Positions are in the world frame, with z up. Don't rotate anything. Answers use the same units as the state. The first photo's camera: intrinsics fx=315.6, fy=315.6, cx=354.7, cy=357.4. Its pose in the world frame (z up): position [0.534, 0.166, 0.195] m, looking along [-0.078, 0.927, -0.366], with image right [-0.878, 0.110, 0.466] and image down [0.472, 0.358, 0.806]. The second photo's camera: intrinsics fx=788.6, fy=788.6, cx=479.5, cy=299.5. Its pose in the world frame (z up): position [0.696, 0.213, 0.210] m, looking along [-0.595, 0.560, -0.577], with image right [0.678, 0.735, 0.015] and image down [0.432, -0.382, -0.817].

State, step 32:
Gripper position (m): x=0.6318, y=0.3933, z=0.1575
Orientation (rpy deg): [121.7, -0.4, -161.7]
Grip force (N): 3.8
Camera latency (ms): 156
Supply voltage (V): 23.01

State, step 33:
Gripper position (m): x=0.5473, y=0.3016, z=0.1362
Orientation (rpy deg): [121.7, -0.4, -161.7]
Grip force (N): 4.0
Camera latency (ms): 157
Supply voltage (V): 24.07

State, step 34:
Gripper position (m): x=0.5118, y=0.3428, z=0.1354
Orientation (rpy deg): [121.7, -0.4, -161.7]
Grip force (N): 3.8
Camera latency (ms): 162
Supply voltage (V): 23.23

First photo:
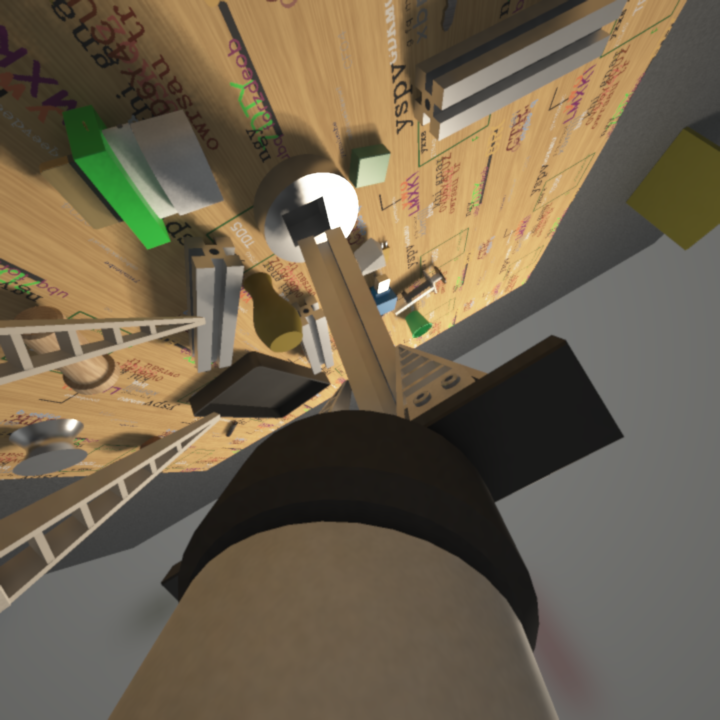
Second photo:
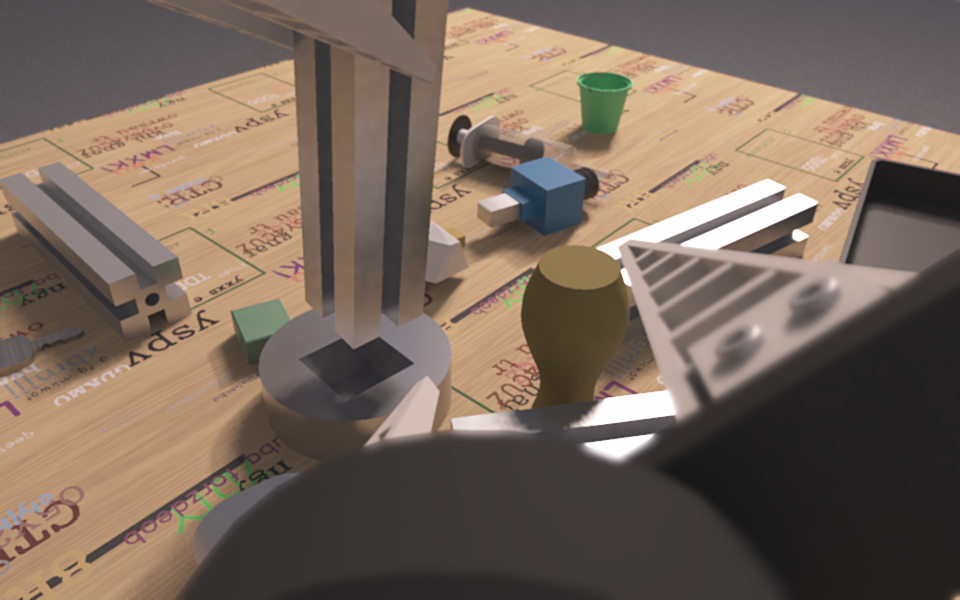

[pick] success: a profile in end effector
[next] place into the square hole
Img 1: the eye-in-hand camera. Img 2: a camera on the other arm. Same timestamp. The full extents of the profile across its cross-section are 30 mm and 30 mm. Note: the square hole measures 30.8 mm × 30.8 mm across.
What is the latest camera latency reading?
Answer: 162 ms
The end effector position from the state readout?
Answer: x=0.5118, y=0.3428, z=0.1354
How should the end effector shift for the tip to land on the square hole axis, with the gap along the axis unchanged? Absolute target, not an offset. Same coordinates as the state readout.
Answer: x=0.5120, y=0.3374, z=0.1354
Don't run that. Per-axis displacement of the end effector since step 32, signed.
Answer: x=-0.1200, y=-0.0505, z=-0.0221
